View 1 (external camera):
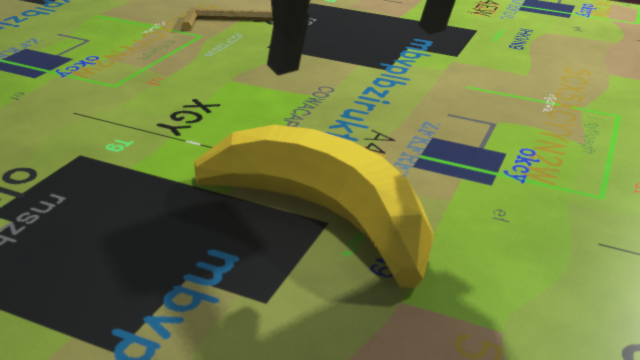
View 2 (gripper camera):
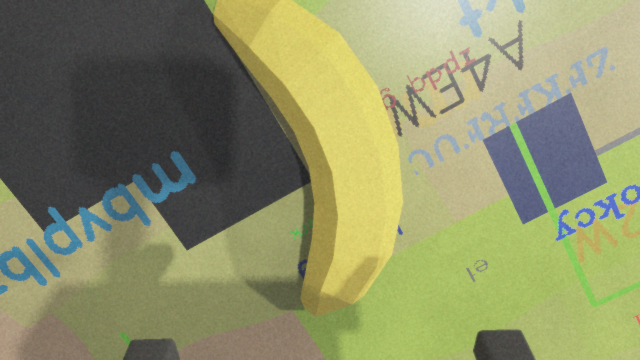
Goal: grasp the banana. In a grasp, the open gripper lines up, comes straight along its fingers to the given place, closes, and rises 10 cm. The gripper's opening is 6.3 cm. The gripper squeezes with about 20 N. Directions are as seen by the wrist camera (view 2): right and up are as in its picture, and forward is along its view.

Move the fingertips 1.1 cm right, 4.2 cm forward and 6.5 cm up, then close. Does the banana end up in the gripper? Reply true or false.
false

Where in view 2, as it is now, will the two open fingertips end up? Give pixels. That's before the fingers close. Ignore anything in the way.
[257, 87] and [461, 81]

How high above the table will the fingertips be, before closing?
2.5 cm

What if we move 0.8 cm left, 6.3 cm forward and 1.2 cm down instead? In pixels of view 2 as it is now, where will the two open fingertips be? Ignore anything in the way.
[212, 315] and [390, 310]
